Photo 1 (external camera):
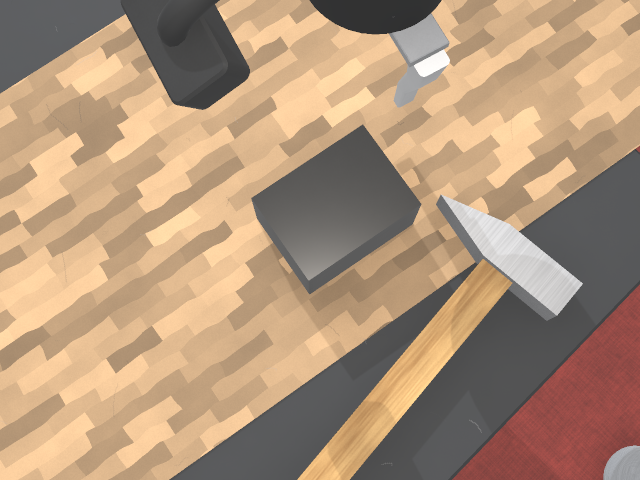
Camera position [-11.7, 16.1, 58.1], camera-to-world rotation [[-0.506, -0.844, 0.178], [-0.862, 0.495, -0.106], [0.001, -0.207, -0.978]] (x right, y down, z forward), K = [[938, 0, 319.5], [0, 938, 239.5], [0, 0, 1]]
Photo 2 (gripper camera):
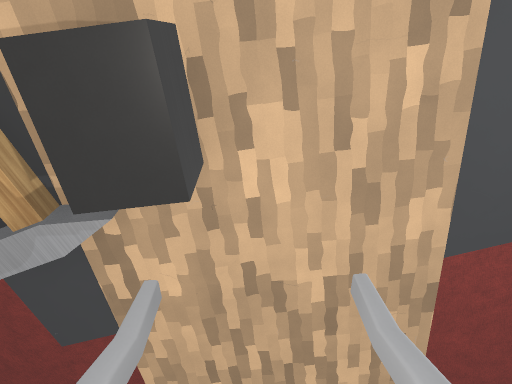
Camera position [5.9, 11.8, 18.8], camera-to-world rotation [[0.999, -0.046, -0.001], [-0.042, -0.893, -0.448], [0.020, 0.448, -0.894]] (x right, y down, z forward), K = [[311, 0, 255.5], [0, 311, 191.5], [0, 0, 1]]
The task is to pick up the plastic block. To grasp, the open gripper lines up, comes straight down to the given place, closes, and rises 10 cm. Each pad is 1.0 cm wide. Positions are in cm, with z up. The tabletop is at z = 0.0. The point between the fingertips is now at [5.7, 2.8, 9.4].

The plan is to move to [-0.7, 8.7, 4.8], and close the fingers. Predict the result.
It's held firmly, and lifts cleanly.

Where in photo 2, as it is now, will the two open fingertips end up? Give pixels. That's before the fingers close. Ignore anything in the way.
[20, 124] and [192, 119]

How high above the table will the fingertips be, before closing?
4.8 cm

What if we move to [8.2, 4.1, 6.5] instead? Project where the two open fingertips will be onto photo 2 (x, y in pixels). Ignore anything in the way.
[223, 221] and [388, 216]
